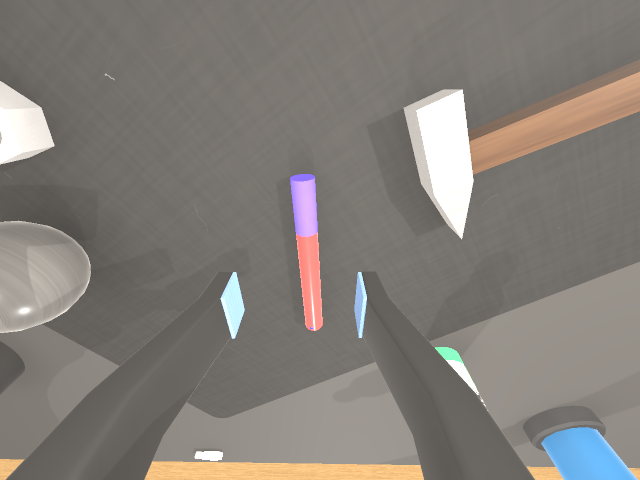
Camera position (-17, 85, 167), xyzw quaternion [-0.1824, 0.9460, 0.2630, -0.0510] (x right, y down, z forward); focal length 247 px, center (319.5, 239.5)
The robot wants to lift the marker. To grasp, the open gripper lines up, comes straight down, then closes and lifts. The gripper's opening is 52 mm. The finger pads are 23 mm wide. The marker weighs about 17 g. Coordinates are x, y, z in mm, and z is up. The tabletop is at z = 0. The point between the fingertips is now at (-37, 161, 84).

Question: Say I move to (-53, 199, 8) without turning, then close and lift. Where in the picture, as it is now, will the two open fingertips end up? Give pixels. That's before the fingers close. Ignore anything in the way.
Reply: (276, 264) and (341, 264)

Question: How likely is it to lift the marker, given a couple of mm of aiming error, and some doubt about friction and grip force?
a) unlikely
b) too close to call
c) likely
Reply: c

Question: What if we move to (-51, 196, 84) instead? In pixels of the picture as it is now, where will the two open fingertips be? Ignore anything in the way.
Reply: (252, 345) and (350, 344)

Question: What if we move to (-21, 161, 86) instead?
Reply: (202, 284) and (323, 284)
